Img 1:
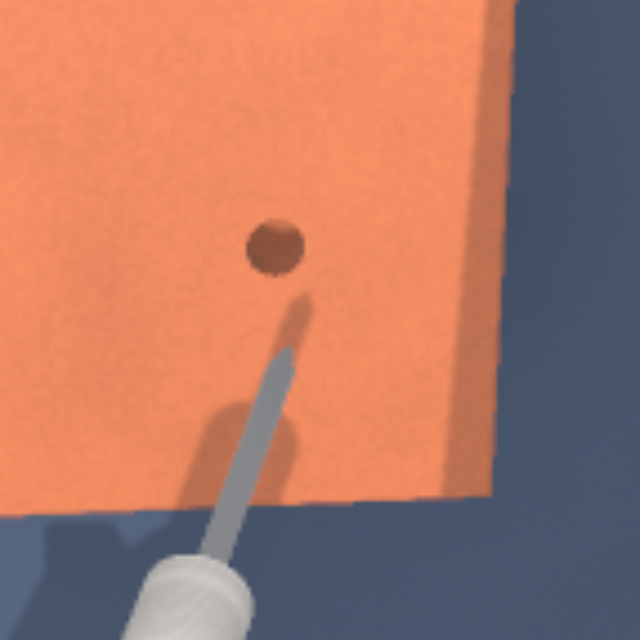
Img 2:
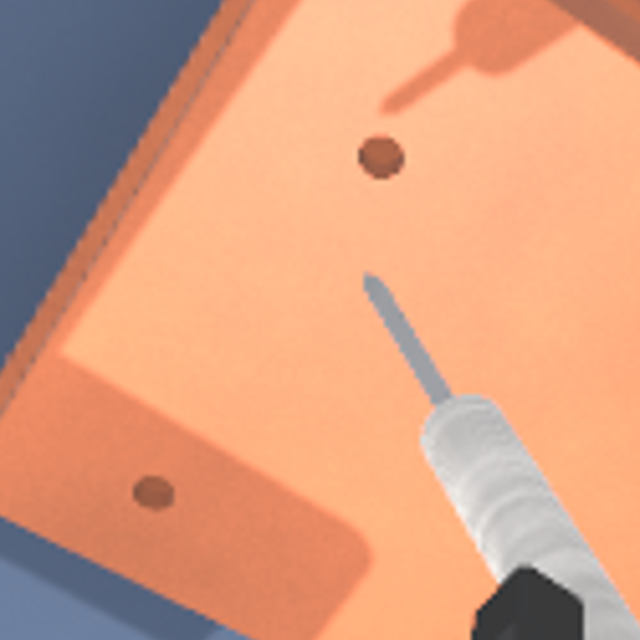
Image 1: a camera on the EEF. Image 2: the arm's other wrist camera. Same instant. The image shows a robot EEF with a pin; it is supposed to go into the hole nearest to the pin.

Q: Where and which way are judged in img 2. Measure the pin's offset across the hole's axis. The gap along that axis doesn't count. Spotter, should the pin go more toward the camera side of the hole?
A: Yes
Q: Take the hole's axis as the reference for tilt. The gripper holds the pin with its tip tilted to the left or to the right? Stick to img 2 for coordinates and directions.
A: The tip is tilted to the left.
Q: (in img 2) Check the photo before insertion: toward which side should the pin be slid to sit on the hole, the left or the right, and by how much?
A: The right, 0.9 mm
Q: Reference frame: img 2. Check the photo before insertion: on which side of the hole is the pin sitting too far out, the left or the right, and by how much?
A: The left, 0.9 mm
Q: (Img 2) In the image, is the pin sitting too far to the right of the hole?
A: No
